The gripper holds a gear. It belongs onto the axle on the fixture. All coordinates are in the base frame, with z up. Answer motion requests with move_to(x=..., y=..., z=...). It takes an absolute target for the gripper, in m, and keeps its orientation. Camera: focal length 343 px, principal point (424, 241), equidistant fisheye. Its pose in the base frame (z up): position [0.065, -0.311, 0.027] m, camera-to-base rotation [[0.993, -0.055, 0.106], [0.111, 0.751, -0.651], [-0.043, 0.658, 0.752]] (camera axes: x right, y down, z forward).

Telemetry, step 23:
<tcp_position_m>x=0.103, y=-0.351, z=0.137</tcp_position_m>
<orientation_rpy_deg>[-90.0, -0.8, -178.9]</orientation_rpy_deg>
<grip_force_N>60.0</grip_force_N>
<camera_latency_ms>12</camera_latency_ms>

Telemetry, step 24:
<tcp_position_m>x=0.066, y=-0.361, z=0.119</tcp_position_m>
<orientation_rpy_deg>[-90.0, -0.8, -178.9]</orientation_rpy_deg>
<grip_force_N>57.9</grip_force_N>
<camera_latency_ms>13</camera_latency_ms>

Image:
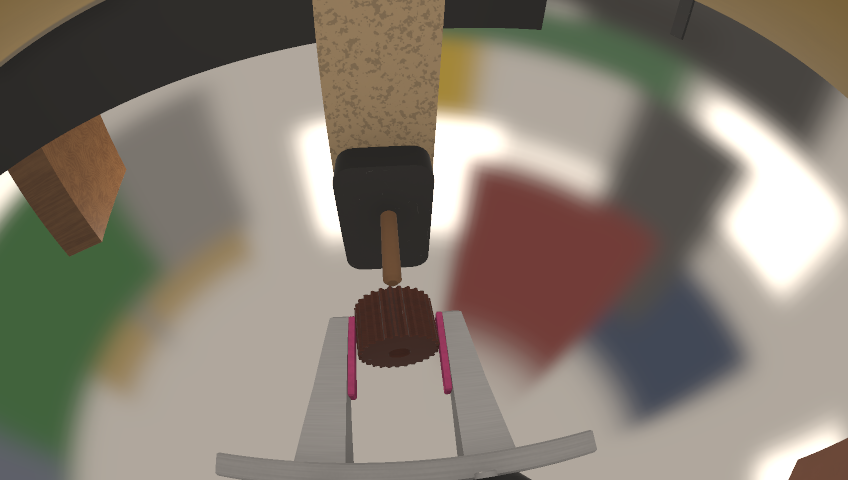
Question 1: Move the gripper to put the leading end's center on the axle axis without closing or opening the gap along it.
move_to(x=0.066, y=-0.361, z=0.120)
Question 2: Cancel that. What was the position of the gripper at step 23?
x=0.103, y=-0.351, z=0.137
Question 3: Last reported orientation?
[-90.0, -0.8, -178.9]
